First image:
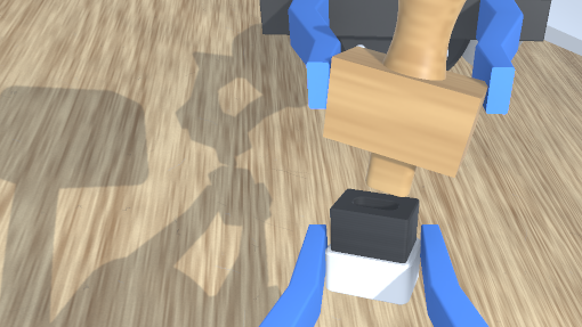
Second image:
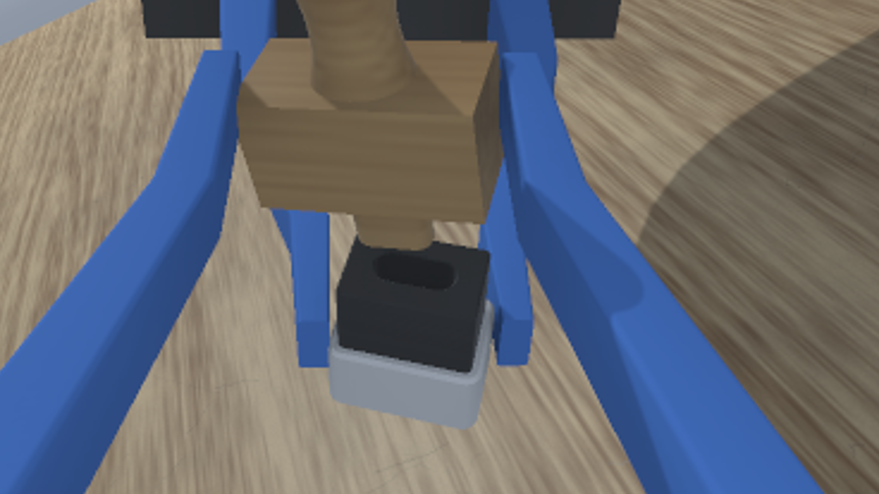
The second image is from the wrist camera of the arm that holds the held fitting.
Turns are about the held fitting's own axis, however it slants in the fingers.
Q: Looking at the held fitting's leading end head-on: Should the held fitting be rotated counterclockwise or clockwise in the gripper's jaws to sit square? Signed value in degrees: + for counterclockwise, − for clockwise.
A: -16
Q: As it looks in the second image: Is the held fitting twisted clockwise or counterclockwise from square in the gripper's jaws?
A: clockwise
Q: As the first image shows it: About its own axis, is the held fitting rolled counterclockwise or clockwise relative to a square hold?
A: clockwise
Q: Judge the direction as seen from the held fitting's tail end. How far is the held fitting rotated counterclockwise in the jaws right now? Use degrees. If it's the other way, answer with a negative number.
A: -16
